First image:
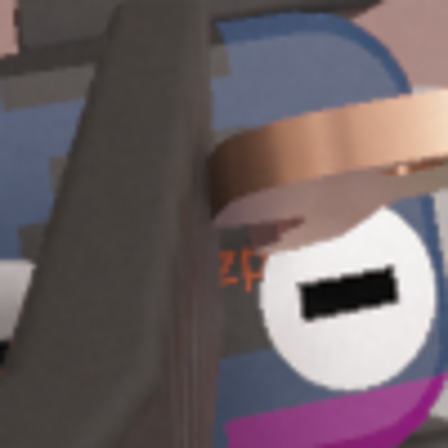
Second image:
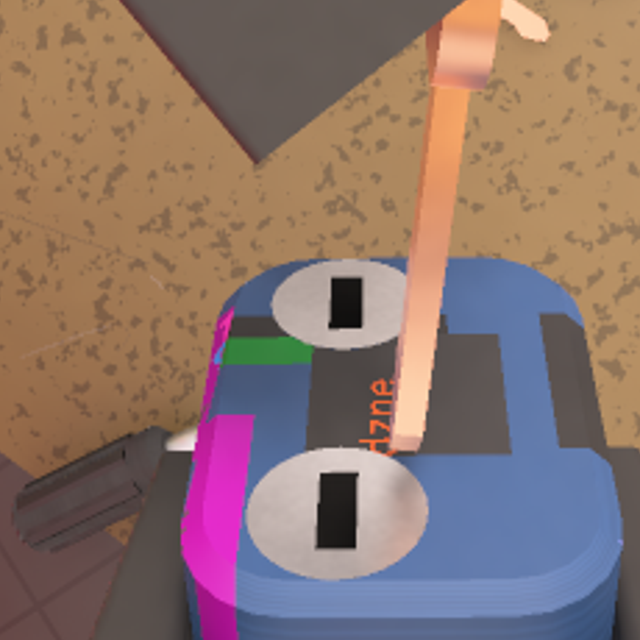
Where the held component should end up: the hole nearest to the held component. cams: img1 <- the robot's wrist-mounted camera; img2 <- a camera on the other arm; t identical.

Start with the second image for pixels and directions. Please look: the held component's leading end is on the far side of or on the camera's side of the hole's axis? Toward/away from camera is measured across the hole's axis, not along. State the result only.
far side
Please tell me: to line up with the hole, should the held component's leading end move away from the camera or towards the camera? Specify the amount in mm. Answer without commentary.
towards, 5 mm
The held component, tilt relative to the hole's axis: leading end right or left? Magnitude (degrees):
left, 6.6°
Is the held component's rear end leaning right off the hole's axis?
yes
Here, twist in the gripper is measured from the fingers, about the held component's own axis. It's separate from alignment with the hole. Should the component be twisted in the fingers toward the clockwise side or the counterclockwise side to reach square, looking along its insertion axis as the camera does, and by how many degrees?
the clockwise side, 10.6 degrees
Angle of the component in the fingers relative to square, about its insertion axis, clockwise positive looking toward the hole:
-10.6°
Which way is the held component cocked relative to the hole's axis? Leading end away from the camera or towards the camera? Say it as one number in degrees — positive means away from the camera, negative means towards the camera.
-6.5
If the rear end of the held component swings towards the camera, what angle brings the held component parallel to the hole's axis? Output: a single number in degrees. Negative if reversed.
6.5
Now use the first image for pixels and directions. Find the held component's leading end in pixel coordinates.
[283, 237]
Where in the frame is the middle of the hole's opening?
[349, 293]
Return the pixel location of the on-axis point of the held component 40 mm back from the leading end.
[394, 149]
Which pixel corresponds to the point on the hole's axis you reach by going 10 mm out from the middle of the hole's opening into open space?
[394, 293]
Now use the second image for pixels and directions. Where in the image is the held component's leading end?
[403, 441]
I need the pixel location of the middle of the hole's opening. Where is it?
[337, 510]
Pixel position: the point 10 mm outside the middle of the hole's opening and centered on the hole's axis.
[332, 401]
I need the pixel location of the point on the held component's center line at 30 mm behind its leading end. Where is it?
[453, 47]
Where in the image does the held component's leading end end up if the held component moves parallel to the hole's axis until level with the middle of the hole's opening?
[403, 463]
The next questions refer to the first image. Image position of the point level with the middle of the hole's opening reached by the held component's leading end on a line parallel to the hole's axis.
[275, 237]
